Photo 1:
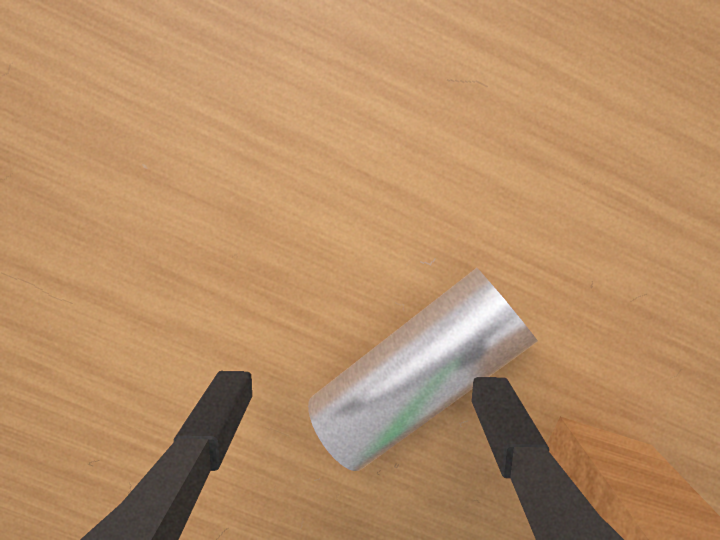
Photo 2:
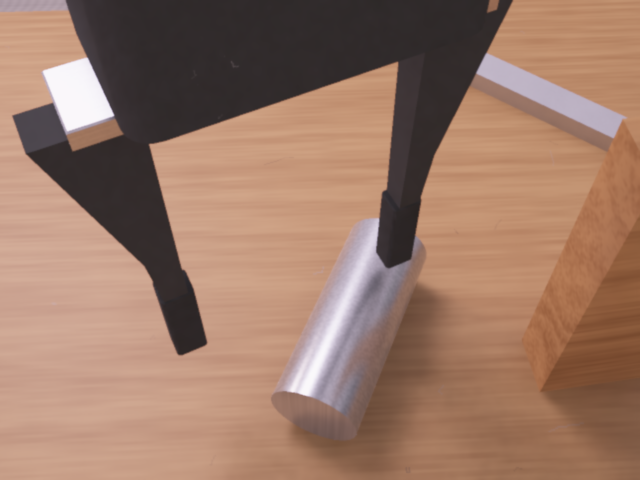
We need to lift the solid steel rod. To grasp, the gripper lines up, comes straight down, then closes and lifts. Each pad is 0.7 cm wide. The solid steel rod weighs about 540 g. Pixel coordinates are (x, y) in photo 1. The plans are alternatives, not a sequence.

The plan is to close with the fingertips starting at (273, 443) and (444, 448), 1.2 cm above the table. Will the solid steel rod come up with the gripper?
No

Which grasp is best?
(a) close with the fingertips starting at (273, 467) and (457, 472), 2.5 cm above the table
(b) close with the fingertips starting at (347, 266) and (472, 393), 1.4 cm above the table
(b)

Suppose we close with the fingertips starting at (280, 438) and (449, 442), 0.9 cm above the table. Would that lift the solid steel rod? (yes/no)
no

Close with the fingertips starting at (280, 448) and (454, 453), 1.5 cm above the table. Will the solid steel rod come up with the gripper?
No

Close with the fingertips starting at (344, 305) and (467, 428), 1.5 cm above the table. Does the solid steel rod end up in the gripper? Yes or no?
Yes

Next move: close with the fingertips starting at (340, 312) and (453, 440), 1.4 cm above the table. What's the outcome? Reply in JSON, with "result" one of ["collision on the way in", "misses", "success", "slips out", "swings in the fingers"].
{"result": "success"}

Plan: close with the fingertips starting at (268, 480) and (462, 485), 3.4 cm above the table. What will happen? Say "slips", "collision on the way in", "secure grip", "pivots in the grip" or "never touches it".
never touches it

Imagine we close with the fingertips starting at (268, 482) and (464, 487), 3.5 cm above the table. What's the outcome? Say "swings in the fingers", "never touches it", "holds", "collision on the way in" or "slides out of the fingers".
never touches it
